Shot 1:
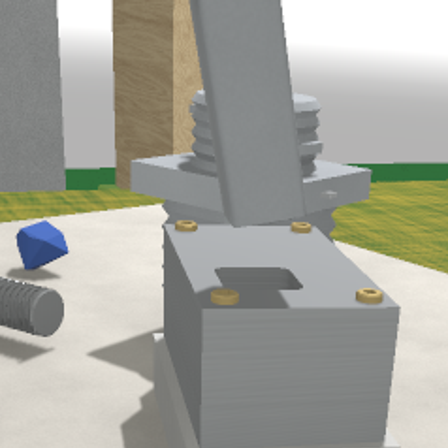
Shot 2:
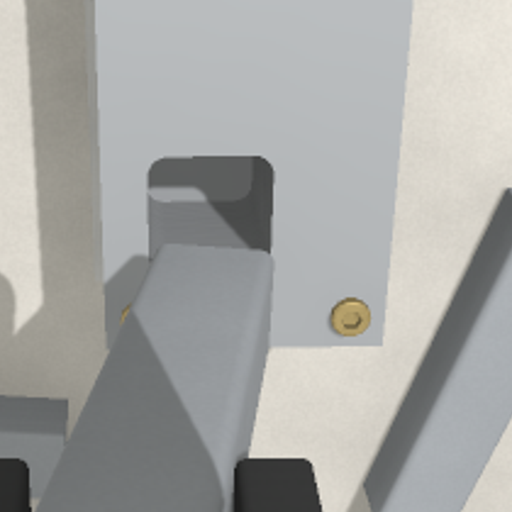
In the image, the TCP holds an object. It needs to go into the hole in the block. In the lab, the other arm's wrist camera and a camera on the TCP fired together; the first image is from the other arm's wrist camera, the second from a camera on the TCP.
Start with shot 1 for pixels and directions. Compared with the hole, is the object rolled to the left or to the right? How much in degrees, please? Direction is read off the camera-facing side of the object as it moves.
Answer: 1 degree left
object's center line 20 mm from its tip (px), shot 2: [191, 368]
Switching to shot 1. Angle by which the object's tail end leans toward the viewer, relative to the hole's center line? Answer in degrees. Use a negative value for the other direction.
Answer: 1
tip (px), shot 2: [212, 301]
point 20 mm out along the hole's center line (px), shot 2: [219, 270]
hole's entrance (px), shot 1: [258, 278]
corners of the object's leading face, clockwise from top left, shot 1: [222, 212], [292, 200], [308, 215], [233, 228]
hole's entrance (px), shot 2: [210, 216]
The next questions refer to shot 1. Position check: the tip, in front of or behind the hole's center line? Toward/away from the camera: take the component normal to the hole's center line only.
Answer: in front
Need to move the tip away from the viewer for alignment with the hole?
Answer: yes
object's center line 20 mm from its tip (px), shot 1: [250, 118]
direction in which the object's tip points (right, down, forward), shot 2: [0.19, -0.42, 0.89]
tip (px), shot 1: [264, 214]
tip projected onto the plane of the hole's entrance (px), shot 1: [261, 286]
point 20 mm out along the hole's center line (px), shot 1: [262, 190]
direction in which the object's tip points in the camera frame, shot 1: [0.12, 0.88, 0.47]
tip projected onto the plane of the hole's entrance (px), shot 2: [205, 255]
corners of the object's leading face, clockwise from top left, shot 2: [155, 242], [274, 251], [268, 358], [154, 348]
